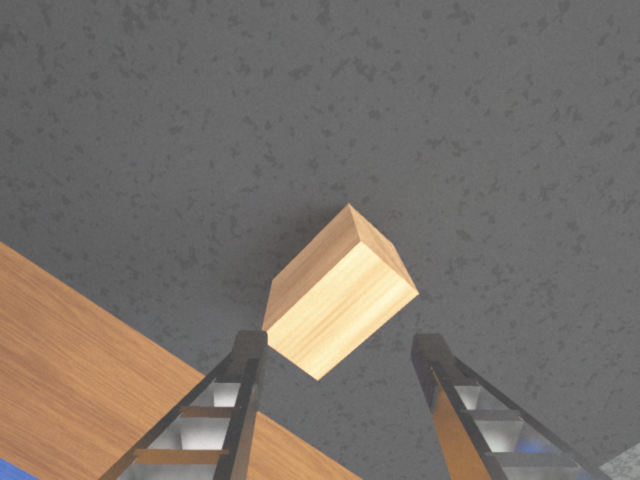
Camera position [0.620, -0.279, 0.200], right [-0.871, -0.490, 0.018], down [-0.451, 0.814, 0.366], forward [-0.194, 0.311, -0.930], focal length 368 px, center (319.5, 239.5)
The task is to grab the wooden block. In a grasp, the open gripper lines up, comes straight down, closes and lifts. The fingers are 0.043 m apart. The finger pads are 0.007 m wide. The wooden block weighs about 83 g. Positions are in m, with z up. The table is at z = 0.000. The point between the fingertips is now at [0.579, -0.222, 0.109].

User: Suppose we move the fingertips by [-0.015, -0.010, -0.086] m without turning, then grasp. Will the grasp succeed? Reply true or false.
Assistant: false
